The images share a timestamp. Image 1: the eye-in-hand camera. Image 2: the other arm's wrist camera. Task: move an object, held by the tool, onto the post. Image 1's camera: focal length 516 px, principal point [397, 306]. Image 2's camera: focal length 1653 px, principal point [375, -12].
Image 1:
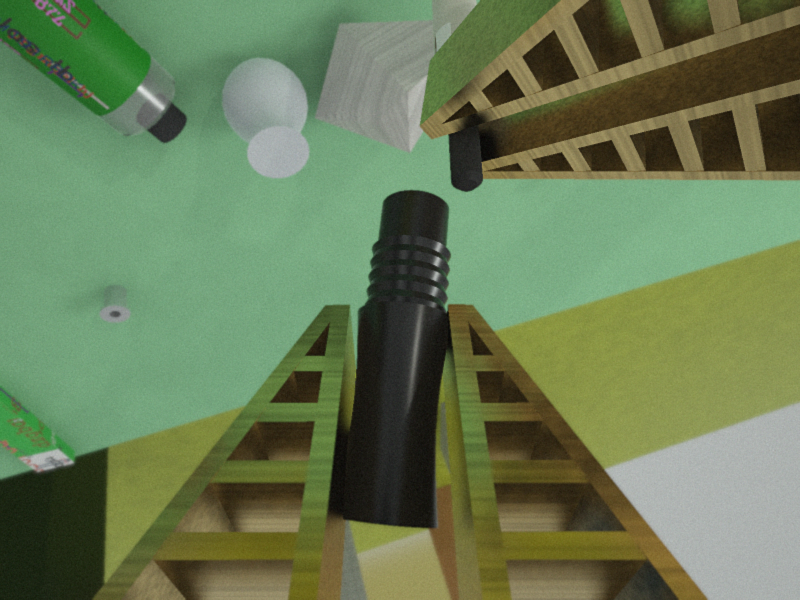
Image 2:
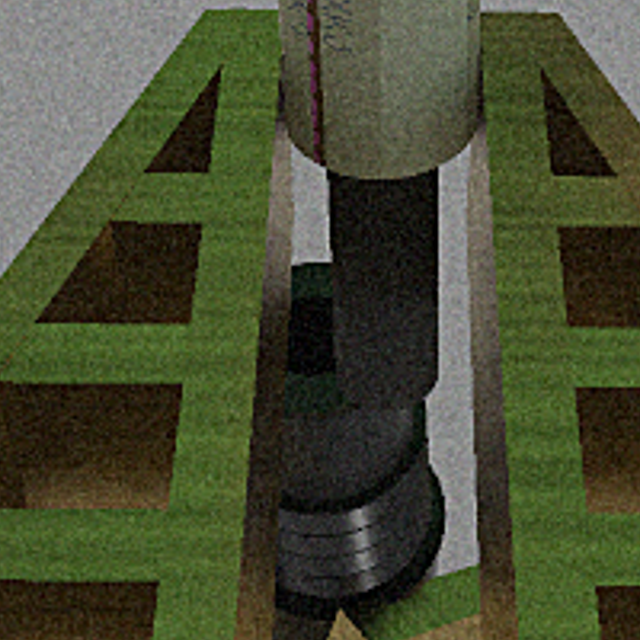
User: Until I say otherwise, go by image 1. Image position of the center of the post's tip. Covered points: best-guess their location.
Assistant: [467, 185]
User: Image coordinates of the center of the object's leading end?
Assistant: [415, 207]
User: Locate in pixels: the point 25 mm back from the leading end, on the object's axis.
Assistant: [403, 326]
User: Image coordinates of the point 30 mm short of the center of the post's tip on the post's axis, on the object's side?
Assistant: [477, 322]
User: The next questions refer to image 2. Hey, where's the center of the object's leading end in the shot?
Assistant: [312, 334]
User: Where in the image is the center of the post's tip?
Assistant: [387, 386]
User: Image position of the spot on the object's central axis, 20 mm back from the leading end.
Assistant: [331, 491]
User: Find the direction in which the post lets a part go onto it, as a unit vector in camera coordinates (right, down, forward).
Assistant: [-0.02, -0.84, -0.54]
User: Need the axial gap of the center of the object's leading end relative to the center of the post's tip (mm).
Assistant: 4.4
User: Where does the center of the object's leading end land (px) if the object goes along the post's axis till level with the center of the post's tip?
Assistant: [310, 288]
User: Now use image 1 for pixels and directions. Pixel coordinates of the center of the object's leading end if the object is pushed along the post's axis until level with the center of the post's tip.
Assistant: [415, 189]
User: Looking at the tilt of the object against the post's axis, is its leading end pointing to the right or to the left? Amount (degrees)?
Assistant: 6° right
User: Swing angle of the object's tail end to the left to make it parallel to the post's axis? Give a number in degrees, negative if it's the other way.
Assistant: -6
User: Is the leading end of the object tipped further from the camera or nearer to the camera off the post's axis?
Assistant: Nearer
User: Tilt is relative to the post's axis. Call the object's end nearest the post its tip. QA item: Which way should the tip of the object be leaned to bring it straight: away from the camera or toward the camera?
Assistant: The tip should be leaned 6° away from the camera.
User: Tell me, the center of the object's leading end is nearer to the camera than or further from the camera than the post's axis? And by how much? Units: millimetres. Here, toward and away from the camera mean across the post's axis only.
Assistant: 0.1 mm further
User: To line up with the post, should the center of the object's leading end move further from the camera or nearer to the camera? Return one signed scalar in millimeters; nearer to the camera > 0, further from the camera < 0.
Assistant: 0.1
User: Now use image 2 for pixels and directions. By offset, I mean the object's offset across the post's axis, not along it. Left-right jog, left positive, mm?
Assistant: -4.8 mm
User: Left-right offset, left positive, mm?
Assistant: 4.8 mm
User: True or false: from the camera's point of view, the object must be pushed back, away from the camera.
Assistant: False
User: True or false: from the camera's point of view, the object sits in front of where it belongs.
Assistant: False
